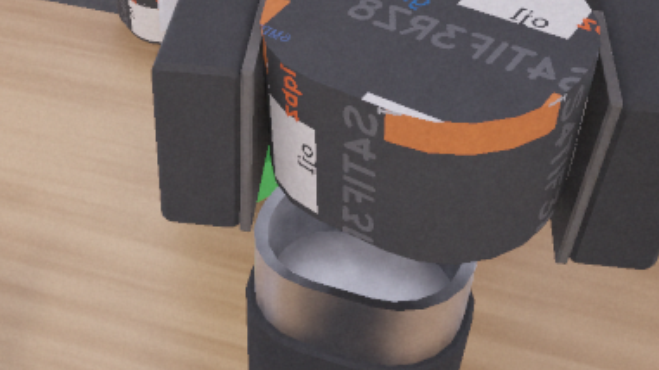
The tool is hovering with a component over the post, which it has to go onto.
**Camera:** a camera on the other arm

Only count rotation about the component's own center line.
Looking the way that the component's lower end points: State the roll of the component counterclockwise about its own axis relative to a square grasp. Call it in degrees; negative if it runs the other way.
-29
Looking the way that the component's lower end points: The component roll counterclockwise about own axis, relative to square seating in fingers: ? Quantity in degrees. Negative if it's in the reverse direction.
-29
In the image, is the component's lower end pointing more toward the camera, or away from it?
Away
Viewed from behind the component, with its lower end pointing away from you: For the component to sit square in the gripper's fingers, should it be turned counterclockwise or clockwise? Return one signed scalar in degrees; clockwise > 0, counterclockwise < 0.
-29
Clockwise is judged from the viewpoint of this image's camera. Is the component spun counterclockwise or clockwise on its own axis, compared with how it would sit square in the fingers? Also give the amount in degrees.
Clockwise, 29 degrees
